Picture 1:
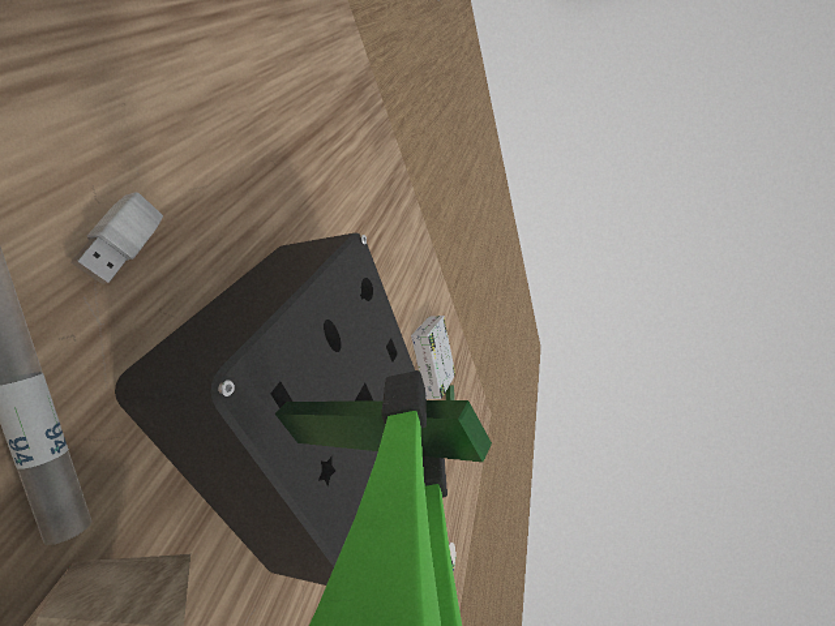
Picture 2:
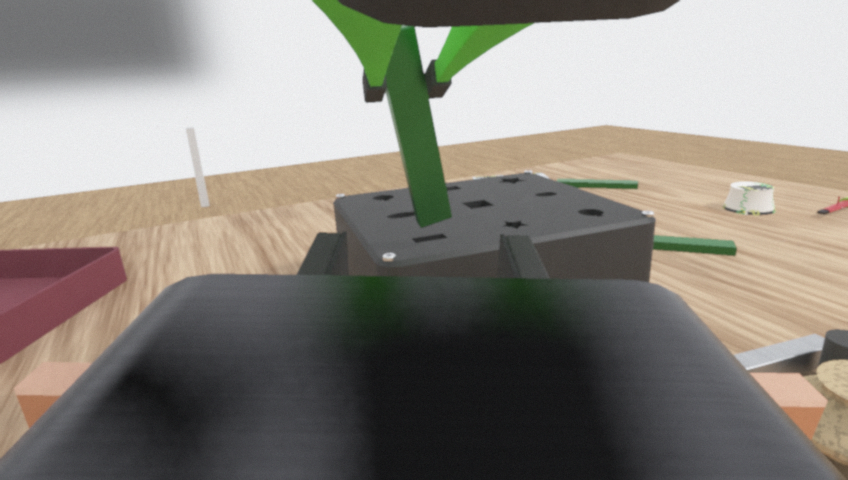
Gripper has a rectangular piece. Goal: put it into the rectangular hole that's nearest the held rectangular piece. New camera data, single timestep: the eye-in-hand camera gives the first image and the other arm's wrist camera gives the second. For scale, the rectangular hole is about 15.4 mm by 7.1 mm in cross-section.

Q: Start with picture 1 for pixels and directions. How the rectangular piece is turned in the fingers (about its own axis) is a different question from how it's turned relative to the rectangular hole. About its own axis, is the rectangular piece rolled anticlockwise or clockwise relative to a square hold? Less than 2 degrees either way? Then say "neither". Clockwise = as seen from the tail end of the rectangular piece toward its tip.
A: Anticlockwise

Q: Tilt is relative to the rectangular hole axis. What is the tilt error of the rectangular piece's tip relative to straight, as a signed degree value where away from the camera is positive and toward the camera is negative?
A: +17°

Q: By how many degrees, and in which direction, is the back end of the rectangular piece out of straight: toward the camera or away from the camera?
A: 17°, toward the camera

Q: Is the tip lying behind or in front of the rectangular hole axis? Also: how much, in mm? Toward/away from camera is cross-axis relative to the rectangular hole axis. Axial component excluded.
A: In front, 8 mm

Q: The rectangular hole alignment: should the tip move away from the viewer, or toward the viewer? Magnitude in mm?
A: Away, 8 mm

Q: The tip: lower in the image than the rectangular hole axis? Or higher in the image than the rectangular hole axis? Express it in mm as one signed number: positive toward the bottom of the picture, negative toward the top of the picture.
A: 8

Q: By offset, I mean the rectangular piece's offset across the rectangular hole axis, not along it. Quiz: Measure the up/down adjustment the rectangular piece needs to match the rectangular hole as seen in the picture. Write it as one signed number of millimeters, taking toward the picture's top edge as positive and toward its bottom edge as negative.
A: +8 mm

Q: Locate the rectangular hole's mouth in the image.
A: (284, 401)

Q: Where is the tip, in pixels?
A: (291, 422)

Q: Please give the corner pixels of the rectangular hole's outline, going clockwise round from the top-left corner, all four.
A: (280, 380), (297, 408), (288, 421), (270, 393)

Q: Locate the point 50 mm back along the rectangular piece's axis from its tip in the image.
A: (390, 427)

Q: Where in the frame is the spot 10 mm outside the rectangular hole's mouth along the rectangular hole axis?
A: (304, 401)

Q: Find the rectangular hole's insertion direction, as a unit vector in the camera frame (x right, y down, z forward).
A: [-0.91, 0.07, 0.40]

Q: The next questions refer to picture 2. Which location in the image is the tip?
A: (434, 220)

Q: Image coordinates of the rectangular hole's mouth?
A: (429, 238)

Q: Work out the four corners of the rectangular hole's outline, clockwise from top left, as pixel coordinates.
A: (411, 238), (442, 233), (448, 237), (415, 243)

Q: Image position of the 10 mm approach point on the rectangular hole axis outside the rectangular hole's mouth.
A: (428, 217)

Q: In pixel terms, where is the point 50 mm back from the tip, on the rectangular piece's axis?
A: (410, 109)

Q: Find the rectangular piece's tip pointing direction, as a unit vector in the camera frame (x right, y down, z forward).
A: [0.19, 0.82, 0.54]

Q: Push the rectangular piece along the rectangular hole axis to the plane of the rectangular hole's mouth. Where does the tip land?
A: (435, 246)

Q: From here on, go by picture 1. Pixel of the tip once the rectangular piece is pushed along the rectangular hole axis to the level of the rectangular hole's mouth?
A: (266, 421)
